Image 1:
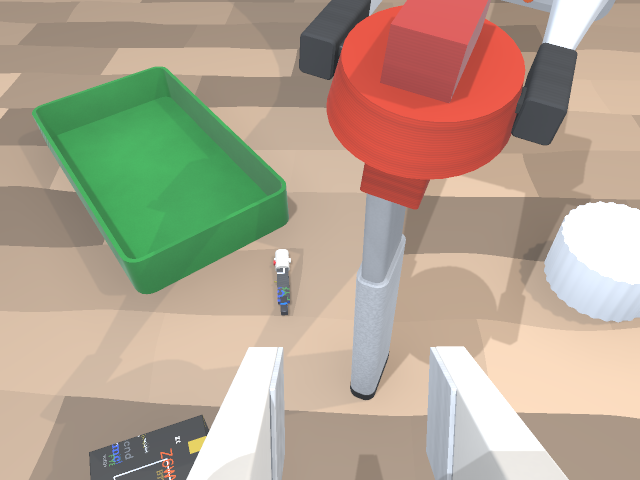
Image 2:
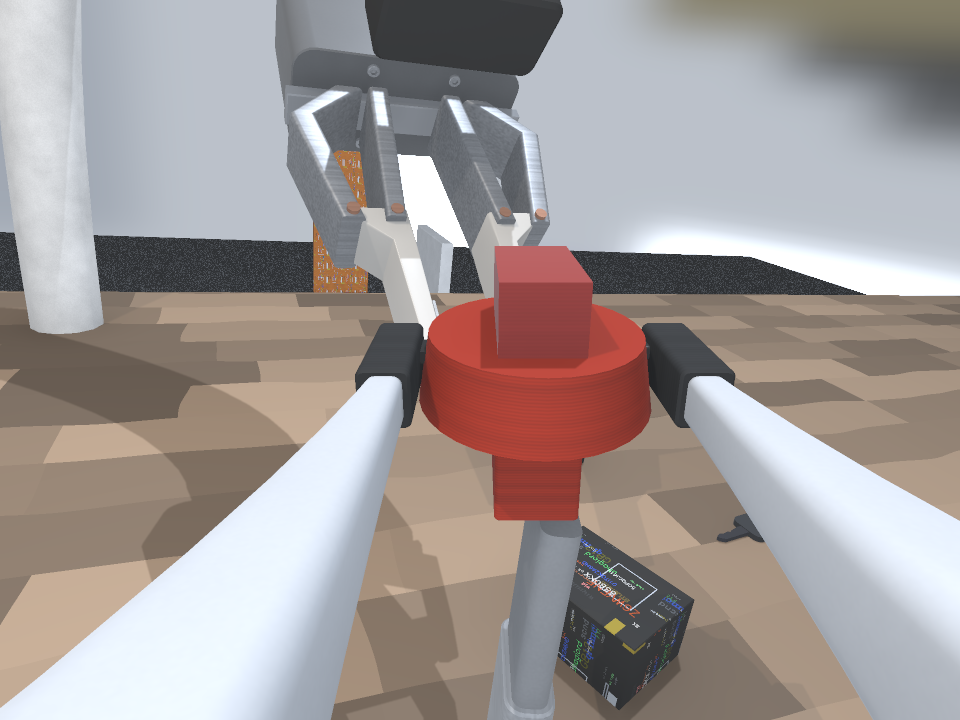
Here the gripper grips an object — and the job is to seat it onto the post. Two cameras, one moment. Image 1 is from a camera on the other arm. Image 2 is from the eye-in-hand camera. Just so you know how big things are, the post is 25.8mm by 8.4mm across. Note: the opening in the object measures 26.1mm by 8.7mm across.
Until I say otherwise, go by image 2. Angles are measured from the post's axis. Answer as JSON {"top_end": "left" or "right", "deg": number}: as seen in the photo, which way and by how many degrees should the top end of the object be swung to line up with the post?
{"top_end": "right", "deg": 6}
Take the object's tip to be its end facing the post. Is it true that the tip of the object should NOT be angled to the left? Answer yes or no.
no
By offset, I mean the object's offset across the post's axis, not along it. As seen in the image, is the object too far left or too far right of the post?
Too far left
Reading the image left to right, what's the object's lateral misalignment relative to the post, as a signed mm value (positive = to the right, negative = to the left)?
-6.3 mm
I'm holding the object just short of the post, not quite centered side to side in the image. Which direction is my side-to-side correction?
Rightward.
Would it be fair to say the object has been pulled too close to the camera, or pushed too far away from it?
pushed
